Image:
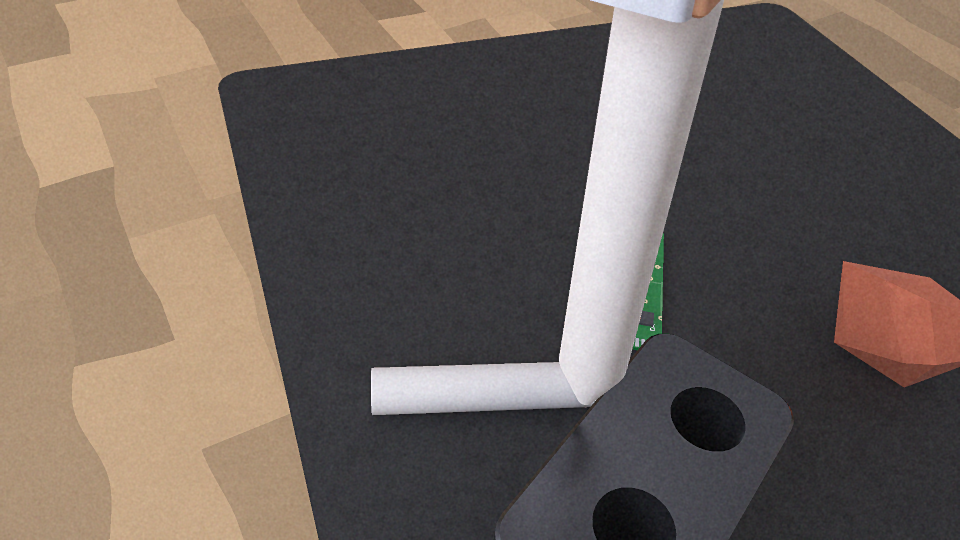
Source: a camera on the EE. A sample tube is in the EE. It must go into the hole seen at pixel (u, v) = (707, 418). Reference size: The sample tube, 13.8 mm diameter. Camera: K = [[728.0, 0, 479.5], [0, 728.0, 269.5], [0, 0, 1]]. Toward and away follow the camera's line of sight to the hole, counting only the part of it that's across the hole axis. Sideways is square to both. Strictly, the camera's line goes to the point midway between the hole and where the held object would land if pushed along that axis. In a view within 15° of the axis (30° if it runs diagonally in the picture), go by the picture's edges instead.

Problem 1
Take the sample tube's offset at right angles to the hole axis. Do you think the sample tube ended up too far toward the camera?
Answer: Yes
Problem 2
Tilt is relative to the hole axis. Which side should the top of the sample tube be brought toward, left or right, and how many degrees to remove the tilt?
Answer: Right, 3°
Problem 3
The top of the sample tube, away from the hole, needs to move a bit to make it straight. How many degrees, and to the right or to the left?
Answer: 3° to the right
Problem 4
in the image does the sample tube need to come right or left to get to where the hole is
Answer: right
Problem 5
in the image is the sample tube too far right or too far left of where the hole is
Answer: too far left
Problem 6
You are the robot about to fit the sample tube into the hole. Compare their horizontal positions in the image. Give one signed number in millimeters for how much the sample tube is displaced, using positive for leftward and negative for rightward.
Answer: +25.4 mm
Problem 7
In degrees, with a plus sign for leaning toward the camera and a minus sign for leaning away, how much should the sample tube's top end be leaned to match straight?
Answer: +2°
